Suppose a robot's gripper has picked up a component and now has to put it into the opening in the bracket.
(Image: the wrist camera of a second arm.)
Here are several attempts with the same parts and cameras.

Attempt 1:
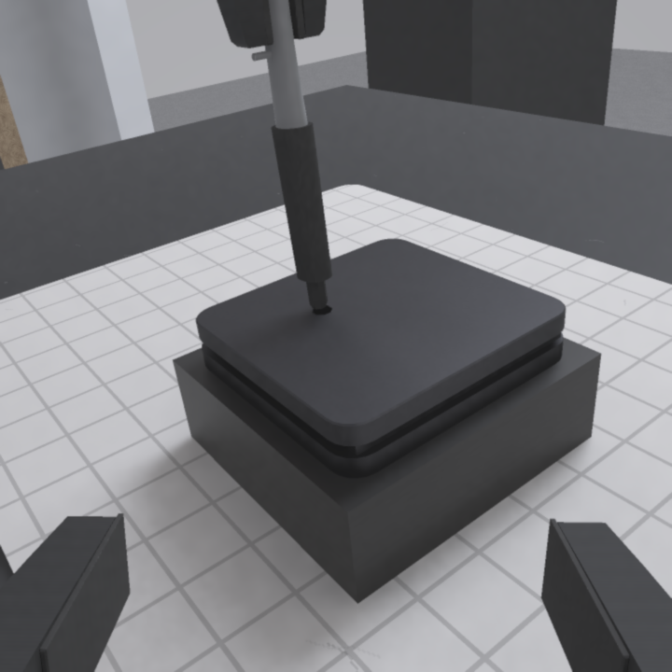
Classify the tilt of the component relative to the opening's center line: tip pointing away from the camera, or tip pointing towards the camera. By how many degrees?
4 degrees towards
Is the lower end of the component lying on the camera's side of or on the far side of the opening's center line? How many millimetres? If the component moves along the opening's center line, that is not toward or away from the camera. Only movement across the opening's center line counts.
0.9 mm to the far side

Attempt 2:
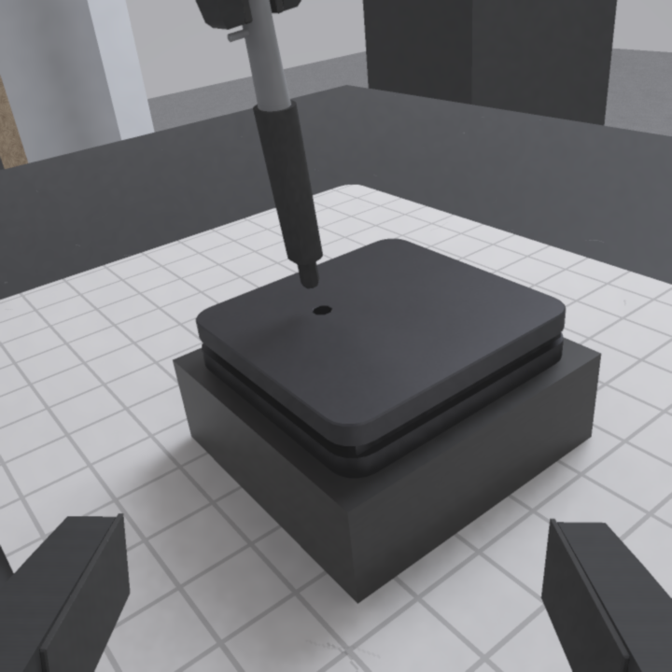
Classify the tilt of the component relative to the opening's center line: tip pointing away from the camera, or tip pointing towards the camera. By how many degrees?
5 degrees away
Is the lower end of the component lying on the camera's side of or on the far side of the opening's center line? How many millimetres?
1.3 mm to the far side

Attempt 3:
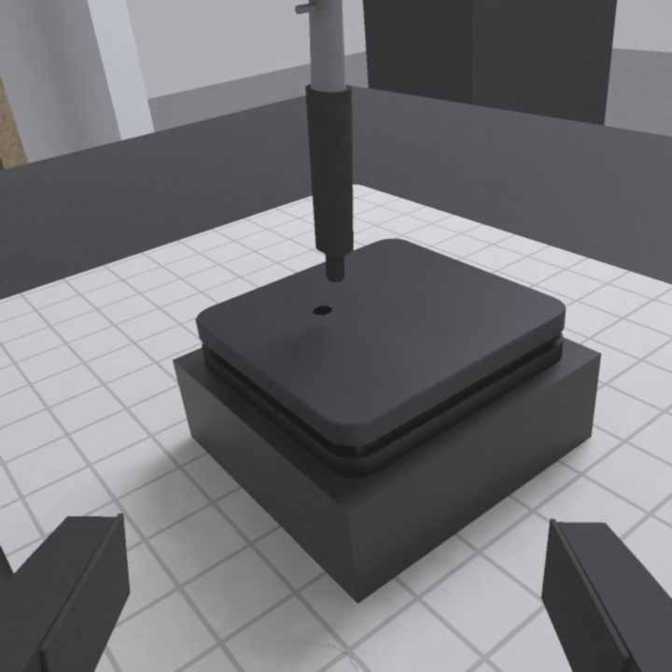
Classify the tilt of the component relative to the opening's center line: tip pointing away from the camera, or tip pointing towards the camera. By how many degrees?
3 degrees away
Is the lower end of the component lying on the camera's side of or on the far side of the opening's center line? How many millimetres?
3.8 mm to the camera's side

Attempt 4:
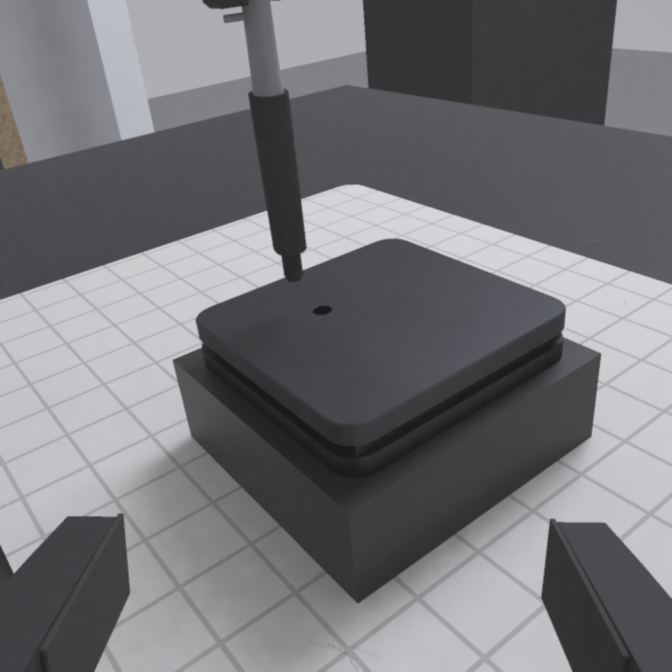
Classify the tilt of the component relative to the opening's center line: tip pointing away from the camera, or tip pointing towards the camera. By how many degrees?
1 degree away
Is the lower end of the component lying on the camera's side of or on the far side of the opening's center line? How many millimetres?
2.1 mm to the far side

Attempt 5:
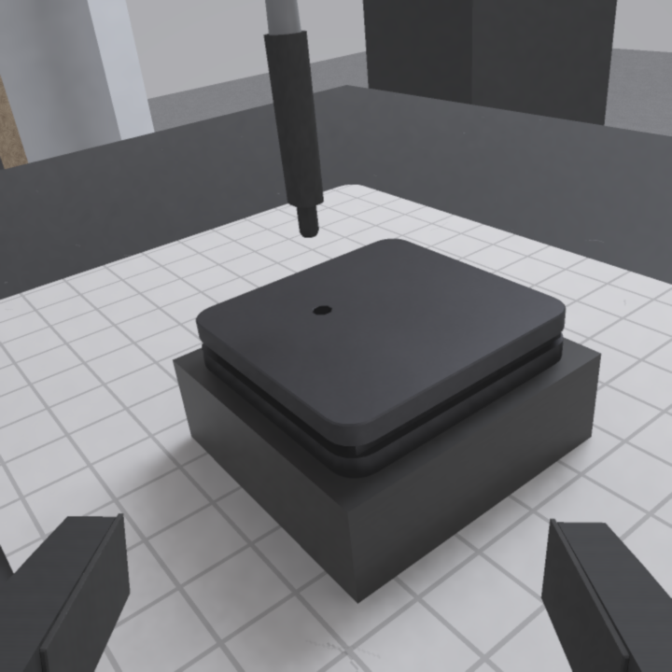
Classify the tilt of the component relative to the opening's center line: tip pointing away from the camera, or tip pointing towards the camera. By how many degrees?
3 degrees towards
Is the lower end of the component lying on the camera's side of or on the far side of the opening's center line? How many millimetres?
1.3 mm to the far side

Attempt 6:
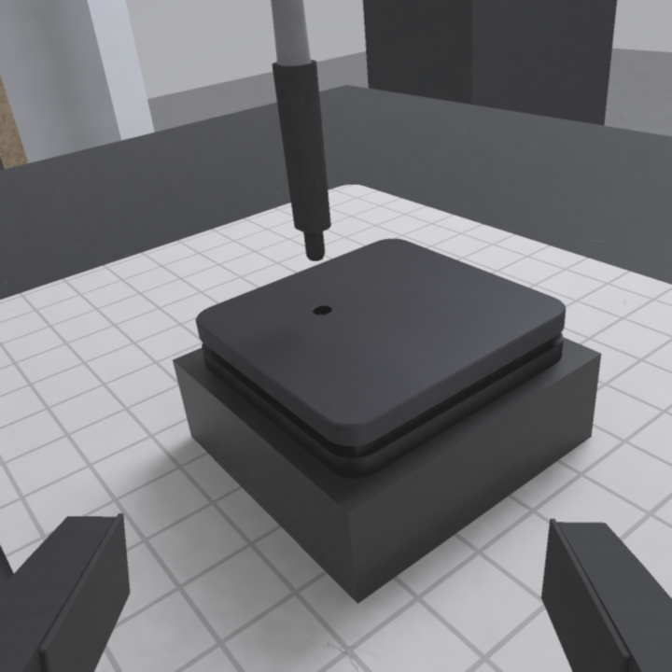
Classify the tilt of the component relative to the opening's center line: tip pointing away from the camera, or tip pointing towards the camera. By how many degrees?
0 degrees
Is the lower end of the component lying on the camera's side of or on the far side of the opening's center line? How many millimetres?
0.0 mm

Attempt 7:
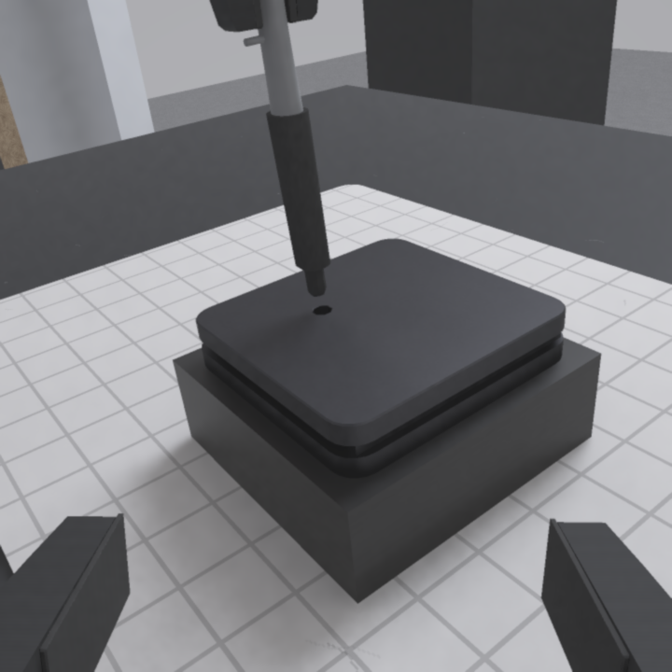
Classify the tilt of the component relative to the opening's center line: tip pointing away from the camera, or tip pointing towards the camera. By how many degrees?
0 degrees
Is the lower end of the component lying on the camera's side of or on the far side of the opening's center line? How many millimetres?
0.9 mm to the far side
